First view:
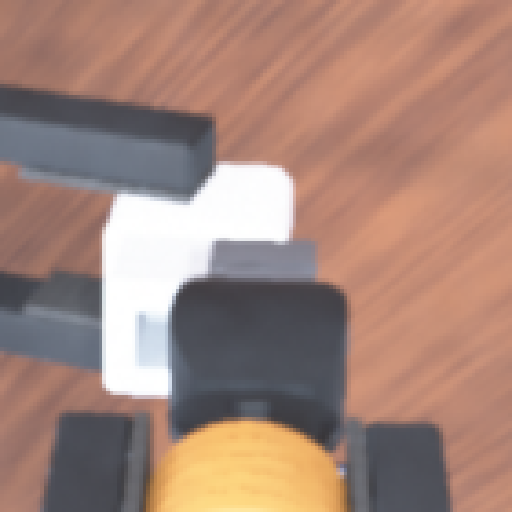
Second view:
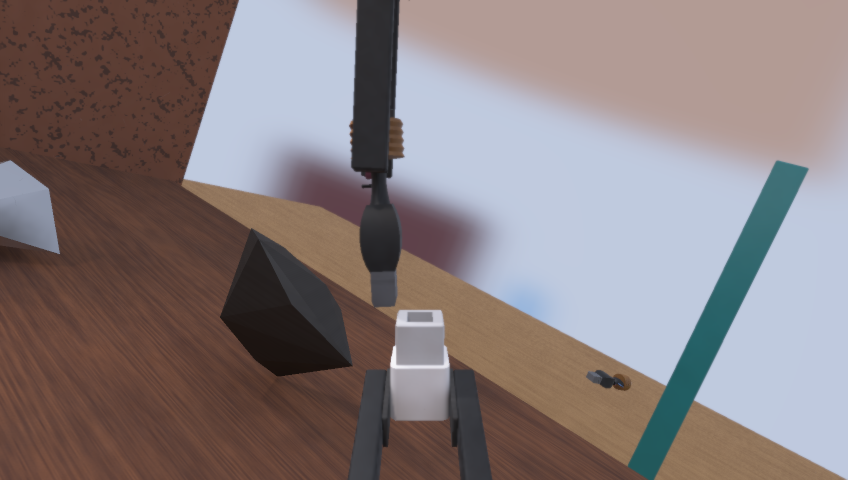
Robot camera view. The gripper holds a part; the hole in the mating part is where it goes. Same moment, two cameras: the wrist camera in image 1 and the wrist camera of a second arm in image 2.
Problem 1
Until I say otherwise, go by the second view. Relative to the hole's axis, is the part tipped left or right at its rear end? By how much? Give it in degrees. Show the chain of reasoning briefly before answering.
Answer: Tip at [385, 303]
30 mm back along its center line: [380, 203]
If it were straight, that would be at [384, 202]
The difference has a component of 4.5 px left
At about 3.43 px/mm, that's 4.5 / 3.43 = 1.3 mm
Its rear end leans asin(1.3 / 30) = 2° that way, so its tip points right
Final answer: left, 2 degrees
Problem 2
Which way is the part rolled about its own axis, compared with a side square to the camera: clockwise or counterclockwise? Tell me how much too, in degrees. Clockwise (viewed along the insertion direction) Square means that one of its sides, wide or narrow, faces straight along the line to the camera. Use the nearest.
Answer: clockwise, 5 degrees
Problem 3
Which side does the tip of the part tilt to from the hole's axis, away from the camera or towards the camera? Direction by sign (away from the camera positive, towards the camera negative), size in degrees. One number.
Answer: -2
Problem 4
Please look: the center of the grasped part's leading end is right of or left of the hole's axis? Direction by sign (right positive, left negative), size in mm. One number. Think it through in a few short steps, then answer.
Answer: Tip at [385, 303], hole at [419, 316]
Gap along the axis ≈ 1.8 mm
Pushed straight in, it lands at [385, 309]
Its miss has a component of 34.4 px left
Scale that way ≈ 3.44 px/mm
Offset = 34.4 / 3.44 = 10.0 mm
Final answer: -10.0
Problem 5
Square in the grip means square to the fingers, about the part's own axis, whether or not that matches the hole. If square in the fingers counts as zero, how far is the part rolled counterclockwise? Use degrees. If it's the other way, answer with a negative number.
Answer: 0
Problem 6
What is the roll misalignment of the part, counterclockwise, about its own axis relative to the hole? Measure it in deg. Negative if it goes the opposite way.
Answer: 0
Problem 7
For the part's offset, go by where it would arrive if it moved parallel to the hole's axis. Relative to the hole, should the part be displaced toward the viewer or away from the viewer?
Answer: Toward the viewer
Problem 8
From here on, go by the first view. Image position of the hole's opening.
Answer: [184, 342]
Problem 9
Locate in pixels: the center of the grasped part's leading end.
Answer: [263, 265]
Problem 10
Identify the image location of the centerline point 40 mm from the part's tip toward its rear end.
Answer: [249, 489]
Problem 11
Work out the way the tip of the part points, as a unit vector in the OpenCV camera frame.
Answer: [0.07, -0.28, 0.96]
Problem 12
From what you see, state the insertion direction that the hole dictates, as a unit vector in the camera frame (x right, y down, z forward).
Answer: [0.10, -0.32, 0.94]
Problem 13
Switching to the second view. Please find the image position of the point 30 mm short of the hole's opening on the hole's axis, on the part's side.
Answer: [419, 210]
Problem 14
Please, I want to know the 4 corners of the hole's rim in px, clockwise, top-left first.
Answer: [407, 311], [432, 311], [433, 321], [406, 321]
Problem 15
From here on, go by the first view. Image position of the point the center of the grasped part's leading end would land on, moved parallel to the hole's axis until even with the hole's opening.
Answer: [264, 257]
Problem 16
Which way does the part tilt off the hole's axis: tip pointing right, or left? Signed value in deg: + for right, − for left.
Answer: -1
